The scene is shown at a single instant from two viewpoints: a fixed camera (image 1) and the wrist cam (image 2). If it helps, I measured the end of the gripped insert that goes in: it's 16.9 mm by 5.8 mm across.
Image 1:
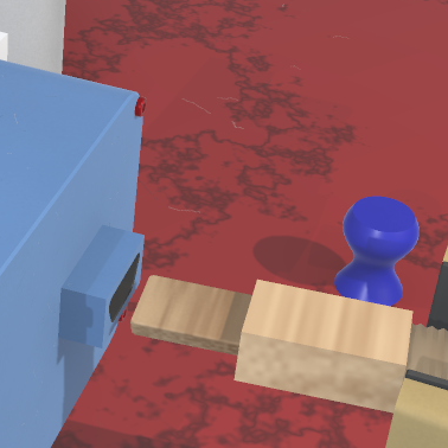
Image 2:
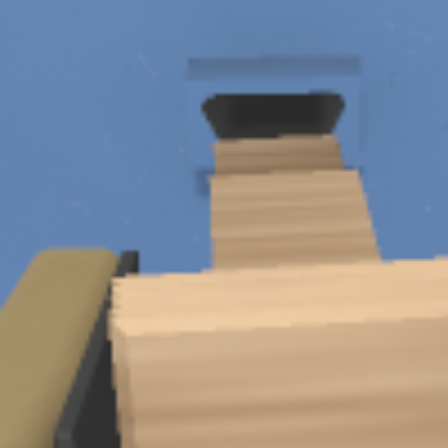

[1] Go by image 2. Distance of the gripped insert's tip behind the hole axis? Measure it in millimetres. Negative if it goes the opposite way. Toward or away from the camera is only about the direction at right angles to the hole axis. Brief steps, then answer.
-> Image 2: tip at [276, 157], hole at [273, 122]
Image 1: tip at [139, 307], hole at [123, 290]
Let g be the gap along the axis, d the offset away from image 2's camera, and s the offset to the right in image 2
s ≈ 0.6 mm
In image 2 it looks 4.6 mm out along the axis: 0.34 g + 0.94 d = 4.6
In image 1 it looks 4.1 mm out along the axis: 0.98 g + 0.12 d + 0.18 s = 4.1
Solving: g = 3.6 mm, d = 3.6 mm
Answer: 3.6
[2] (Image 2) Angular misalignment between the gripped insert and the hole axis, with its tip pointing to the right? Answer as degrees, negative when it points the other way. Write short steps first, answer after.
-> Tip at [276, 157]
50 mm back along its center line: [298, 316]
If it were straight, that would be at [266, 317]
The difference has a component of 32.3 px to the right
At about 9.07 px/mm, that's 32.3 / 9.07 = 3.6 mm
Its back end leans asin(3.6 / 50) = 4° that way, so its tip points to the left
Answer: -4
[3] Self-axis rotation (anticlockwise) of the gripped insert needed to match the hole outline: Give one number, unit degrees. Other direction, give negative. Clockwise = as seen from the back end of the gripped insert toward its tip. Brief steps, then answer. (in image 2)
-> Across its tip, its midline runs from [218, 160] to [334, 153]
Matched to the hole, that would run from [218, 159] to [334, 154]
So it's rolled about 0°
Answer: 0
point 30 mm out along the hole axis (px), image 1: [260, 324]
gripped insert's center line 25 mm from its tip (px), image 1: [254, 330]
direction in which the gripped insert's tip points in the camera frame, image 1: [-0.98, -0.20, 0.02]
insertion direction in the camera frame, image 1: [-0.97, -0.23, 0.09]
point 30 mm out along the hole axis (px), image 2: [268, 205]
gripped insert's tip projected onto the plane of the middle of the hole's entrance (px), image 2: [276, 147]
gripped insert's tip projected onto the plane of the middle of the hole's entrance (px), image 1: [123, 303]
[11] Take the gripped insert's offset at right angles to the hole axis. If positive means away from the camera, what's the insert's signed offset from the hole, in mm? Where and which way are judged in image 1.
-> +2.6 mm
